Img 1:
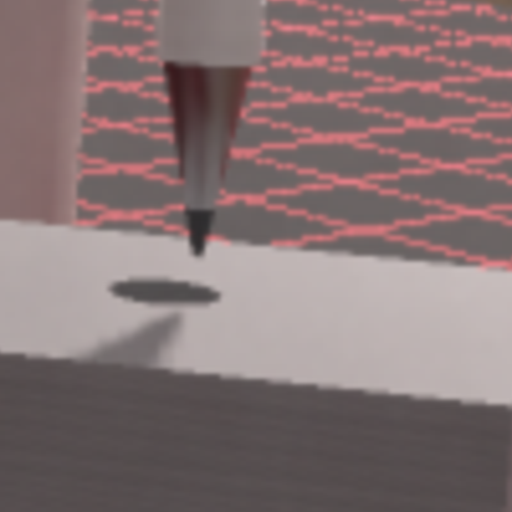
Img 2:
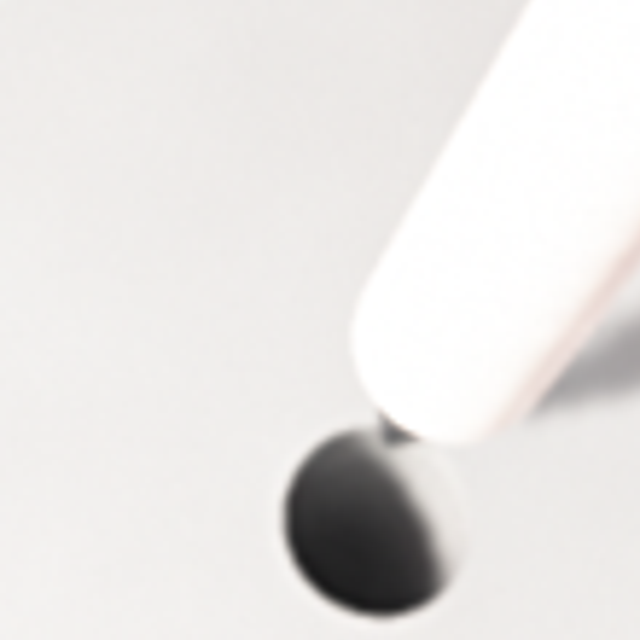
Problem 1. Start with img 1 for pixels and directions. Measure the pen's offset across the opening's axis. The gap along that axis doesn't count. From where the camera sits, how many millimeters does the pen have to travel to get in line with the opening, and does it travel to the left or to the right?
3.1 mm, to the left
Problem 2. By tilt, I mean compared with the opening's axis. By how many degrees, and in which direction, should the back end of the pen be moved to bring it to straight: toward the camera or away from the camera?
4°, toward the camera
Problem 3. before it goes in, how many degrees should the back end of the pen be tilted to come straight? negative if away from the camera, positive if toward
+4°
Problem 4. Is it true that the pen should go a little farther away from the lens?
Yes
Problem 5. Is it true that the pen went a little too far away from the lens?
No
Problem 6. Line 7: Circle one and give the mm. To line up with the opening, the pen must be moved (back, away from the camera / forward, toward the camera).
Back, away from the camera, 2.2 mm
